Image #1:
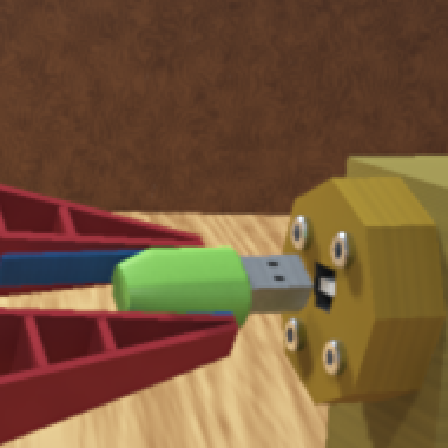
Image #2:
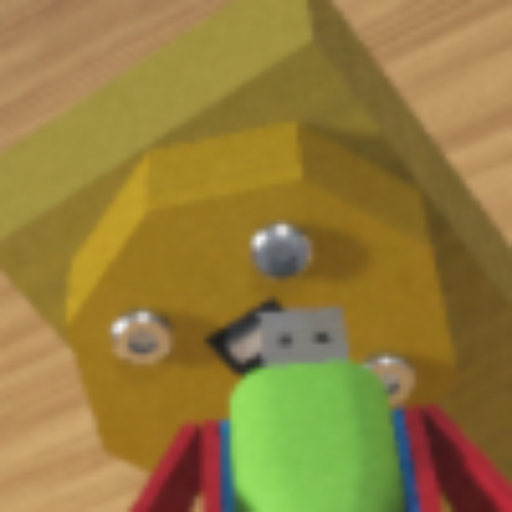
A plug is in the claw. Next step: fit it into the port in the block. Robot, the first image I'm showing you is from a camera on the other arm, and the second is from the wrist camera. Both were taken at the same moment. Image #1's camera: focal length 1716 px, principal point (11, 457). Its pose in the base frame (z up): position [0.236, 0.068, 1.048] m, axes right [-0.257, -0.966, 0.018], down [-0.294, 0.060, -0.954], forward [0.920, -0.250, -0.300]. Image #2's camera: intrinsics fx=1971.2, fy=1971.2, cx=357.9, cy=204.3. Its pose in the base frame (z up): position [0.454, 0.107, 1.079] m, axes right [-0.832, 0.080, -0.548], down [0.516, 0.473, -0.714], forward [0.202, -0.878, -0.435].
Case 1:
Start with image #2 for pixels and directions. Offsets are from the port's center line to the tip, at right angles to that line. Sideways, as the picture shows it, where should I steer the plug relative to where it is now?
Further left

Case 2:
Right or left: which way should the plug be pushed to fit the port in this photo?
It should be pushed to the left.

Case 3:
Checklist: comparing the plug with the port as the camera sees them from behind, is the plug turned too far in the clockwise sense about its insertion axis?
Yes

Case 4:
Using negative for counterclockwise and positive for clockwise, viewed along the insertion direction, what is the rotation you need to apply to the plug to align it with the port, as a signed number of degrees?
-32°

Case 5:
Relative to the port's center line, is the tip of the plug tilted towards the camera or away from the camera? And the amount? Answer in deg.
0°

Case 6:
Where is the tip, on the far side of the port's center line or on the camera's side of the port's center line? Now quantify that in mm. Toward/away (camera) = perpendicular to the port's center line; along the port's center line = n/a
Camera's side, 4.6 mm

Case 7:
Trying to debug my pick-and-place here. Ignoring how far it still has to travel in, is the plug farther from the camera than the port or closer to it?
Closer

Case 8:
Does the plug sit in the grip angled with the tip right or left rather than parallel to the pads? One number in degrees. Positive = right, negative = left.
0

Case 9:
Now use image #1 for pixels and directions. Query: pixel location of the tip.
(301, 285)

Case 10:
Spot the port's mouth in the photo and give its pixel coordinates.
(323, 287)

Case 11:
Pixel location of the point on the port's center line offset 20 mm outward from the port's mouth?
(218, 291)

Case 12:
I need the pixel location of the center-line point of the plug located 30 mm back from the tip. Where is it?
(136, 291)

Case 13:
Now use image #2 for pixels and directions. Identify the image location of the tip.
(302, 340)

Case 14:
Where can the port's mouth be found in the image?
(260, 344)

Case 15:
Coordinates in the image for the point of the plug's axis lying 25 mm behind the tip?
(318, 493)

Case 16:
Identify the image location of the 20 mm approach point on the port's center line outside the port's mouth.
(268, 459)

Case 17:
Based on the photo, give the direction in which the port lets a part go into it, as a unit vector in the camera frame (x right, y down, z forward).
[-0.08, -0.47, 0.88]

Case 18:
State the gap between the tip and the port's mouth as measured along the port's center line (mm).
7.2 mm

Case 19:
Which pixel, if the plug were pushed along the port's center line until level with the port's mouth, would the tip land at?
(298, 302)

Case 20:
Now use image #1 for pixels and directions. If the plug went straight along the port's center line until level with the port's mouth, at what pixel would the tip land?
(339, 284)

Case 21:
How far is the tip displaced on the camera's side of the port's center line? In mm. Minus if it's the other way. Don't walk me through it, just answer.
6.2

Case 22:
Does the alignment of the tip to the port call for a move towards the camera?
No
